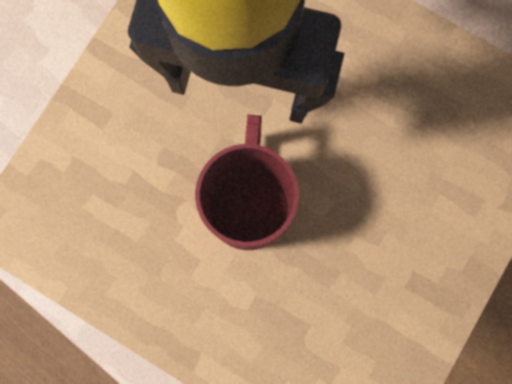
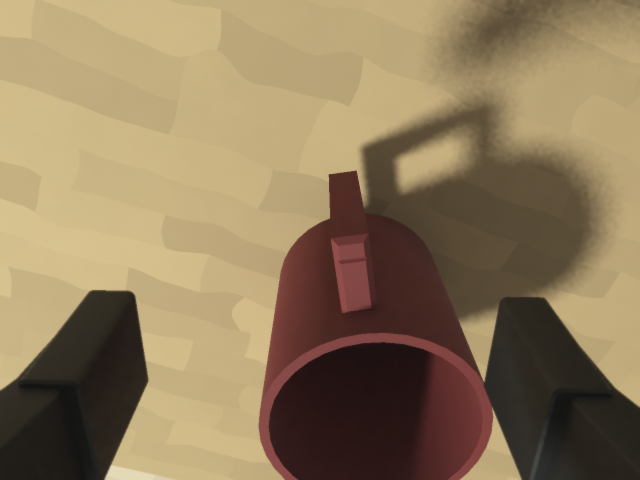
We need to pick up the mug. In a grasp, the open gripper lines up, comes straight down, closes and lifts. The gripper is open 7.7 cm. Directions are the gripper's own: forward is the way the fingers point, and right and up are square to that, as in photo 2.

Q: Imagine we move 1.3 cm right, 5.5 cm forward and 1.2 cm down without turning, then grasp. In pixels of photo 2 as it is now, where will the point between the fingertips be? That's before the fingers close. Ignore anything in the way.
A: (359, 269)

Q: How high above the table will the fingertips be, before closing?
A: 8.3 cm

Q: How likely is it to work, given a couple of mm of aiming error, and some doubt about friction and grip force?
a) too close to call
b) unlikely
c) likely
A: a
